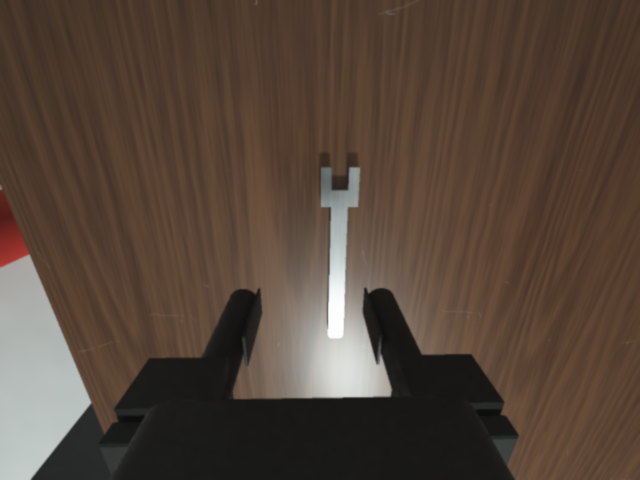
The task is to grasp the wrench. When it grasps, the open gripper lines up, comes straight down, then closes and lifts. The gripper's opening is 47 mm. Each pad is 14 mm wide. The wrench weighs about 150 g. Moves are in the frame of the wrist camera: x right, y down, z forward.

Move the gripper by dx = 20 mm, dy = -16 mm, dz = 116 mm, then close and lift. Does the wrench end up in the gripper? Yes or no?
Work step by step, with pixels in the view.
Open fingertips: (311, 253) and (365, 253)
Their height above the table: 3 mm
Way in: clear.
The fingers overlap it by 5 mm from their tips.
Width at the pads: 12 mm
Once gripped, the pads press on it head-on.
Weight: about 150 g
Center of mass: (337, 253), 1 mm horizontally from the middle of where it's gripped
The pads can hold that.
Answer: Yes

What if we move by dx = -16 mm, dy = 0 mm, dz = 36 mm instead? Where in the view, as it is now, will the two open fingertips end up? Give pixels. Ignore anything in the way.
(247, 287) and (327, 287)

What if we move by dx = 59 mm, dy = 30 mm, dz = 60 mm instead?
(367, 326) and (436, 326)
